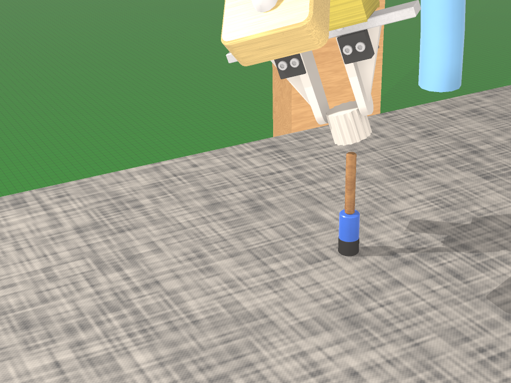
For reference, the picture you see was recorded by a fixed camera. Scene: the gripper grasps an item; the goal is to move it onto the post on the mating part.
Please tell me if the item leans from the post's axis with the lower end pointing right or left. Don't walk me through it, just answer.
right
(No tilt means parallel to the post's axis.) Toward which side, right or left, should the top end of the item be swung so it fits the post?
right
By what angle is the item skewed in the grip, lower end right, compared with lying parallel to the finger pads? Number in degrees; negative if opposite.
0
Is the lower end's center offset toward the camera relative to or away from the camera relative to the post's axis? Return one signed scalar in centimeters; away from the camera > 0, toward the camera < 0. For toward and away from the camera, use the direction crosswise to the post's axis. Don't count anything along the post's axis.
+0.7
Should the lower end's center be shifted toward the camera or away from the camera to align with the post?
toward
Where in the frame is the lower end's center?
(353, 137)
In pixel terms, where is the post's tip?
(351, 153)
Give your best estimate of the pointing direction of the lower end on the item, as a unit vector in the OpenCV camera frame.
[0.32, 0.88, 0.34]
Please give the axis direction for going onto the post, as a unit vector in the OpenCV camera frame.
[0.02, 0.91, 0.42]
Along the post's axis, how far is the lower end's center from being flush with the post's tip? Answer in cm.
0.8 cm
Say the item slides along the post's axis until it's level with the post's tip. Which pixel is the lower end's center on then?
(352, 149)
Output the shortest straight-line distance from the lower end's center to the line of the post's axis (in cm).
0.7 cm
